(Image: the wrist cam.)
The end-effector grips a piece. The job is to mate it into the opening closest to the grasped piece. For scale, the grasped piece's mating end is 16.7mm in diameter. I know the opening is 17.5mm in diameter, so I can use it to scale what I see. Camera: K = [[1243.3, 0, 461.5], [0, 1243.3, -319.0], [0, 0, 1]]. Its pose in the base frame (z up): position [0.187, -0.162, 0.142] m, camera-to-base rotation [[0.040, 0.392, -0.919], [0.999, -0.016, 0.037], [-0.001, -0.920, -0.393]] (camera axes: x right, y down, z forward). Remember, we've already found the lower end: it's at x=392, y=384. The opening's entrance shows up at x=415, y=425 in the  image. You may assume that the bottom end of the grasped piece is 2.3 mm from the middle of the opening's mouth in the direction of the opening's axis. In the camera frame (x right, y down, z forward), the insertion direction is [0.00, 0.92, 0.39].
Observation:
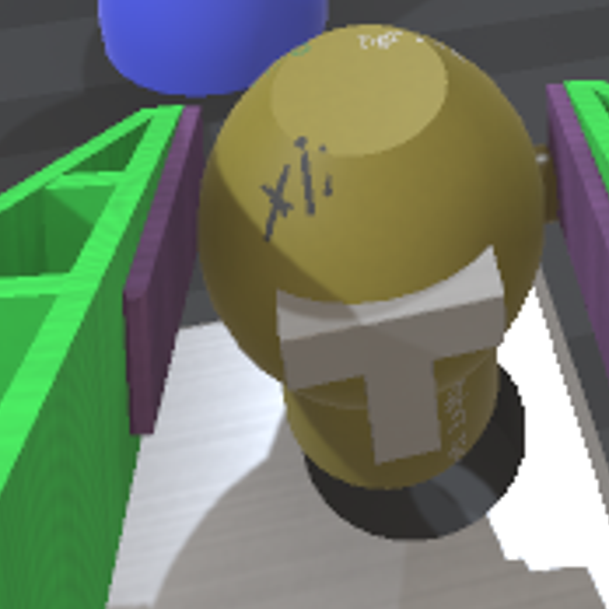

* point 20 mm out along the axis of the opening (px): x=410, y=233
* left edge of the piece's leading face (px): x=290, y=394
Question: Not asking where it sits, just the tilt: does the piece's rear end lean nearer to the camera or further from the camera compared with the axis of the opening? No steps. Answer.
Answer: nearer
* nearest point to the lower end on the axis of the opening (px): x=414, y=405
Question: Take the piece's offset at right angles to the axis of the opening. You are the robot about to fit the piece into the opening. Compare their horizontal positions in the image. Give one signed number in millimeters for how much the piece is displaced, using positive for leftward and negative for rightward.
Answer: +2 mm
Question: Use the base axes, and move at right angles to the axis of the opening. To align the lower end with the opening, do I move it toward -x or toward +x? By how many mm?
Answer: +x, 2 mm
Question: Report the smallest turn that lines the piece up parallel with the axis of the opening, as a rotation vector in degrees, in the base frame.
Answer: [-3, -4, 0]
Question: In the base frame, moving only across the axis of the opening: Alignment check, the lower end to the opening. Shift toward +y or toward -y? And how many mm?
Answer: +y, 2 mm
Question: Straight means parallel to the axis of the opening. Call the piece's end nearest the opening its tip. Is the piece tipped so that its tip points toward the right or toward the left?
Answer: Its tip points toward the right.
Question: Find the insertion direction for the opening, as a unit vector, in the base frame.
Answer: [0.00, 0.00, -1.00]
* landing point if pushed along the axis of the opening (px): x=392, y=404
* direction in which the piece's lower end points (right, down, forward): [0.05, 0.89, 0.45]
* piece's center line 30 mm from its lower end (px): x=360, y=100
